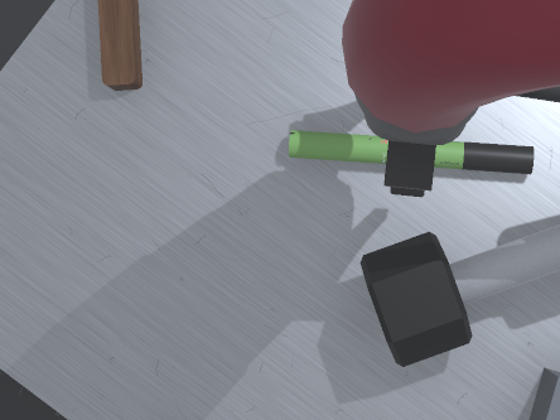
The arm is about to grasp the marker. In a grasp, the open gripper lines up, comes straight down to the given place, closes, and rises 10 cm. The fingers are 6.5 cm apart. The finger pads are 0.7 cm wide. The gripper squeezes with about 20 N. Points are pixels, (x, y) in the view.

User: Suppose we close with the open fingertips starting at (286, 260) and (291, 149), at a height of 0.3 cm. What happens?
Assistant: A finger hits the marker on the way in.
